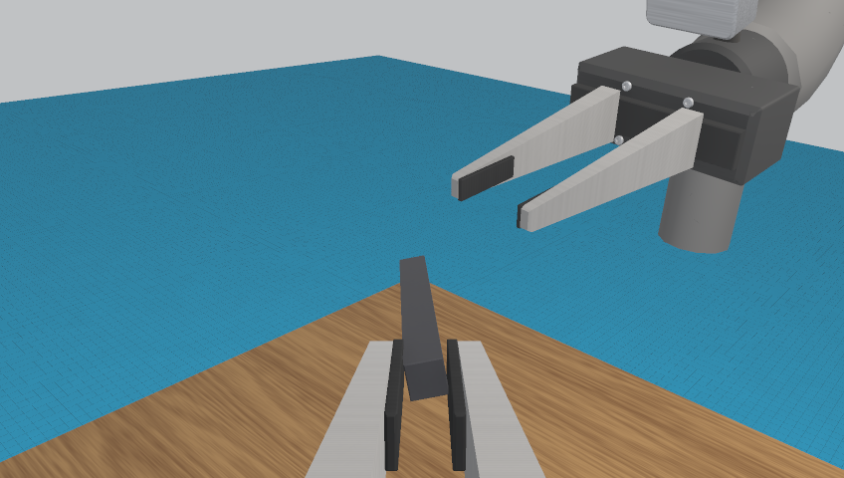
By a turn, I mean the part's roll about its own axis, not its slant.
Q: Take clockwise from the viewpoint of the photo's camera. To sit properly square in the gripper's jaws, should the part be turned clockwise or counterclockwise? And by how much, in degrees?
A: Clockwise, 10°
